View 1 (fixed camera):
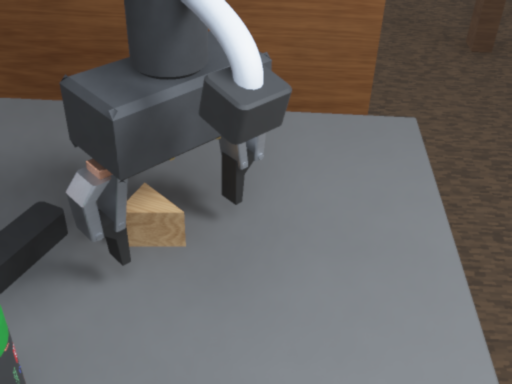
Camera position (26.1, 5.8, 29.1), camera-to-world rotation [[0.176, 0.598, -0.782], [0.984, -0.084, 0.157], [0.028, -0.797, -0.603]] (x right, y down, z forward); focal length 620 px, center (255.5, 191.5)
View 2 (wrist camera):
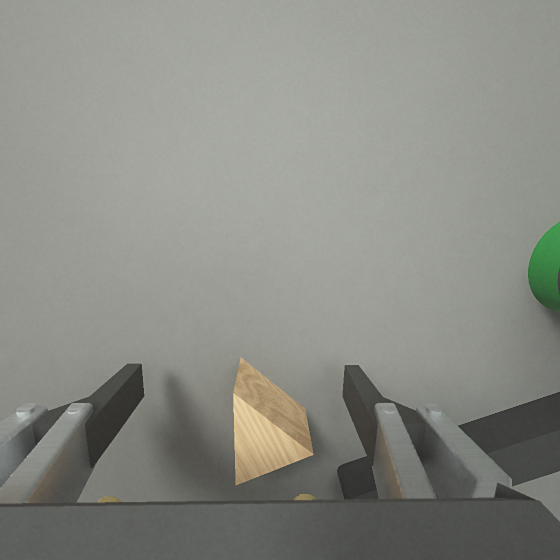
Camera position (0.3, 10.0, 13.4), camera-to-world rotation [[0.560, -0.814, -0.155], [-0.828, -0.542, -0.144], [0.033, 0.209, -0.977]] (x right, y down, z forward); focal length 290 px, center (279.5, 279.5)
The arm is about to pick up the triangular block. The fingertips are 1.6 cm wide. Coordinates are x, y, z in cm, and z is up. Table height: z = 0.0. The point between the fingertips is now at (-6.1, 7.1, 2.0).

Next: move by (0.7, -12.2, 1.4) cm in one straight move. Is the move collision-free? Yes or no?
No

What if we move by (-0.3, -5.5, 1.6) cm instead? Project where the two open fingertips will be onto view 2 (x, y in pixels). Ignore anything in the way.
(244, 474) and (454, 472)

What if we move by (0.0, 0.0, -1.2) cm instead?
(154, 366) and (337, 367)

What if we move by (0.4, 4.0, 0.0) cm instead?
(58, 324) and (272, 327)

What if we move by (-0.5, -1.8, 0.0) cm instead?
(173, 409) and (367, 409)

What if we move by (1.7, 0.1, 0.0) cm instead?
(161, 349) and (365, 350)
